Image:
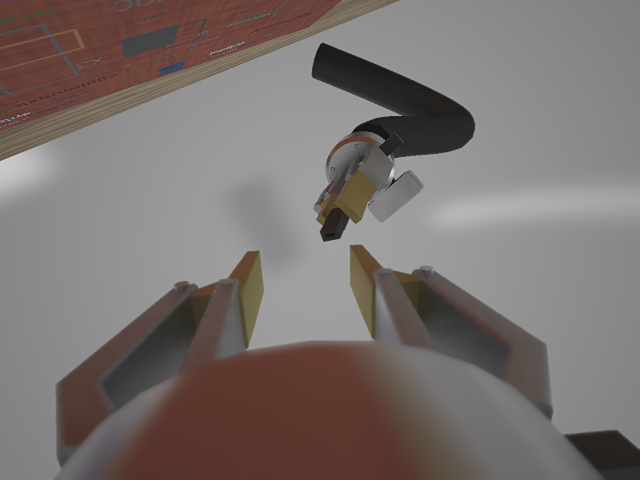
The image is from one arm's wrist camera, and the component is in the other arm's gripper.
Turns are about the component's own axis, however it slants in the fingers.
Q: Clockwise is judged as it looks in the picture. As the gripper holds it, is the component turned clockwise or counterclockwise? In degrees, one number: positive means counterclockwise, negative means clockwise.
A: -25.5

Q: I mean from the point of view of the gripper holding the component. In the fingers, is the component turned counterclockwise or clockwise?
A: counterclockwise

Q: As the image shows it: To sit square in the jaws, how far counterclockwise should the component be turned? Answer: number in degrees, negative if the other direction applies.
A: 25.5
